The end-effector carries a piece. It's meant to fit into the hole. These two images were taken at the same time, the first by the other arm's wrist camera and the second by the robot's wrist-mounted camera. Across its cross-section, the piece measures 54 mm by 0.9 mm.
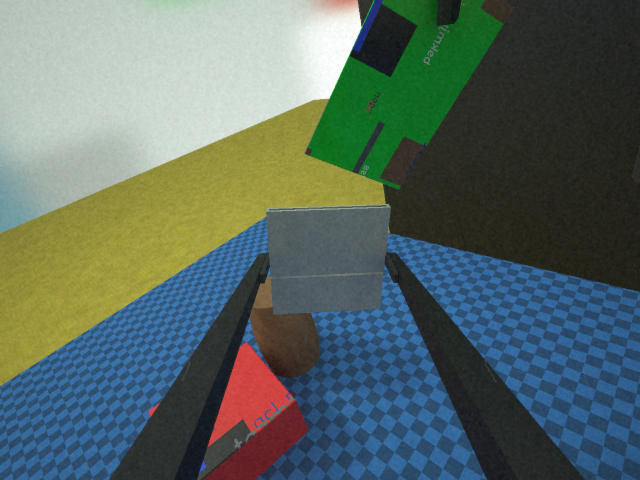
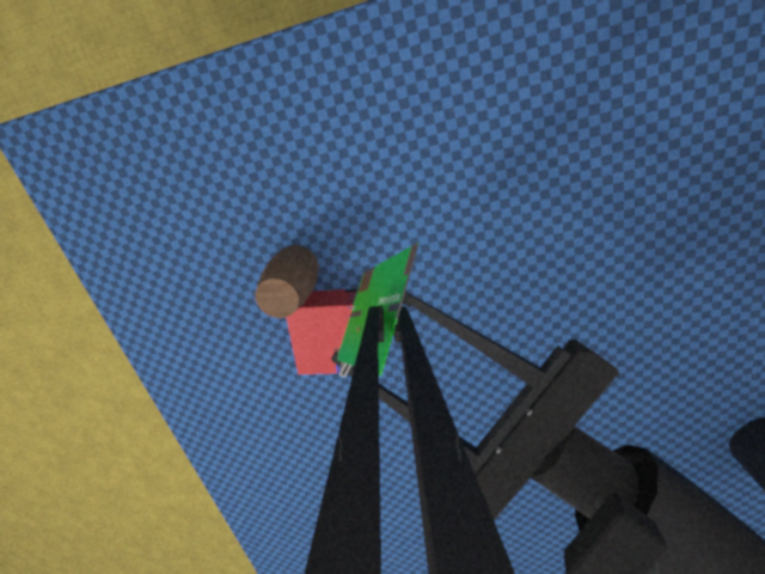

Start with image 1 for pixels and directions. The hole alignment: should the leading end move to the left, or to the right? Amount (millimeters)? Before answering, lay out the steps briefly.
Leading end at (354, 172), hole at (328, 207)
Gap along the axis ≈ 12.1 mm
Pushed straight in, it lands at (352, 196)
Its miss has a component of 23.8 px to the right
Scale that way ≈ 2.08 px/mm
Offset = 23.8 / 2.08 = 11.4 mm
So: 11.4 mm left
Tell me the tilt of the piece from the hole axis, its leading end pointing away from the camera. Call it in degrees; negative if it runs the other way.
1
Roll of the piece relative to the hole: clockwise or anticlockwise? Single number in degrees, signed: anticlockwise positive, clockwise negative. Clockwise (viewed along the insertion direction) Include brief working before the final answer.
Across its leading end, its midline runs from (307, 154) to (396, 188)
Matched to the hole, that would run from (306, 152) to (398, 191)
So it's rolled about 7° anticlockwise
So: 7
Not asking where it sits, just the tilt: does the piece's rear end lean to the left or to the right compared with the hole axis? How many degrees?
25 degrees right
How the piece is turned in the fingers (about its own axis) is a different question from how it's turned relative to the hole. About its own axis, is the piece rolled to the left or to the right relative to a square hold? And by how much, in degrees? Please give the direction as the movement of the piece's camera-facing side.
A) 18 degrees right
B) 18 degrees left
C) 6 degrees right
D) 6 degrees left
B
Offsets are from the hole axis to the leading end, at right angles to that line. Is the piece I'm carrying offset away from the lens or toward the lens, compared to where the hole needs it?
It's offset away from the lens.
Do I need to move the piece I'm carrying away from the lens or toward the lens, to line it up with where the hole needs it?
I need to move it toward the lens.
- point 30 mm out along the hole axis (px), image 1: (329, 142)
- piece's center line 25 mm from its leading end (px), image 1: (380, 124)
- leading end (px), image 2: (350, 315)
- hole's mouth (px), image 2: (362, 338)
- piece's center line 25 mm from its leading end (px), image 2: (361, 313)
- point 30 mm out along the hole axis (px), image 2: (360, 358)
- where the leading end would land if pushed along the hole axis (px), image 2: (351, 309)
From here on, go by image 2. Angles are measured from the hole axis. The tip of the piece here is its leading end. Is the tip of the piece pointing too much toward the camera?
No
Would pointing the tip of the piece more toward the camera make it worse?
No
